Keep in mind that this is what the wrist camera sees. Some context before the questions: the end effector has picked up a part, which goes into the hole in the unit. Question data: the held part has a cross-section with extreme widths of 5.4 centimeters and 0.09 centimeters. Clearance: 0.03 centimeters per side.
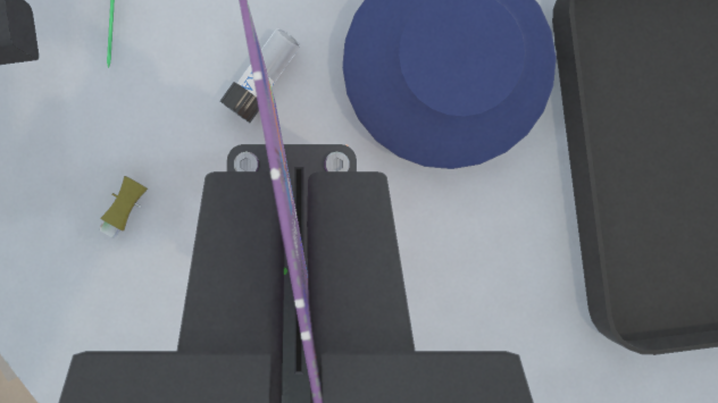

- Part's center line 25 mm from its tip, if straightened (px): (291, 208)
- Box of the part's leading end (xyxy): [273, 107, 312, 297]
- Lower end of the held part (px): (292, 202)
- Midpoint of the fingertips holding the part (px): (296, 202)
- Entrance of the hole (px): (298, 270)
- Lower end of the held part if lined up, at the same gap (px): (298, 271)
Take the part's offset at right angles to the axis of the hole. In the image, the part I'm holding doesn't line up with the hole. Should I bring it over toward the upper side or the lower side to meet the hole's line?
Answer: lower
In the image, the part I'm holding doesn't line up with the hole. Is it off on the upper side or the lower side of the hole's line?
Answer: upper
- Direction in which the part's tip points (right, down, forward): [0.00, -0.01, 1.00]
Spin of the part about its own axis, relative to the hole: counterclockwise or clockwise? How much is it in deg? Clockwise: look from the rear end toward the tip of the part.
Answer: 11 degrees counterclockwise
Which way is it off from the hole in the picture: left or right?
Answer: Left
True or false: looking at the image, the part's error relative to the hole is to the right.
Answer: False
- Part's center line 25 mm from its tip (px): (291, 208)
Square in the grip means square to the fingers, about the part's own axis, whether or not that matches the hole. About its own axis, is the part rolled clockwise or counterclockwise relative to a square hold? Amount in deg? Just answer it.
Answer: 11 degrees counterclockwise
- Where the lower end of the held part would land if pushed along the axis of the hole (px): (292, 202)
